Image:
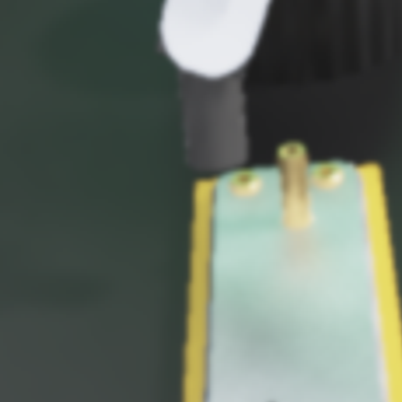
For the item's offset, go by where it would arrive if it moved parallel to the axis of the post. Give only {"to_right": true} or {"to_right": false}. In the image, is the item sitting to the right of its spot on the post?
{"to_right": false}
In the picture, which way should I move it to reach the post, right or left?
right
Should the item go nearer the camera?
No
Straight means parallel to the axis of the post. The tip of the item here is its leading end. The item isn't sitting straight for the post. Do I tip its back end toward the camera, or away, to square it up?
Toward
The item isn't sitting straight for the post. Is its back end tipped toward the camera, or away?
Away
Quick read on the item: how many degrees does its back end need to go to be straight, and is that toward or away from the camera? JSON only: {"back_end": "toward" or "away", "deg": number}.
{"back_end": "toward", "deg": 14}
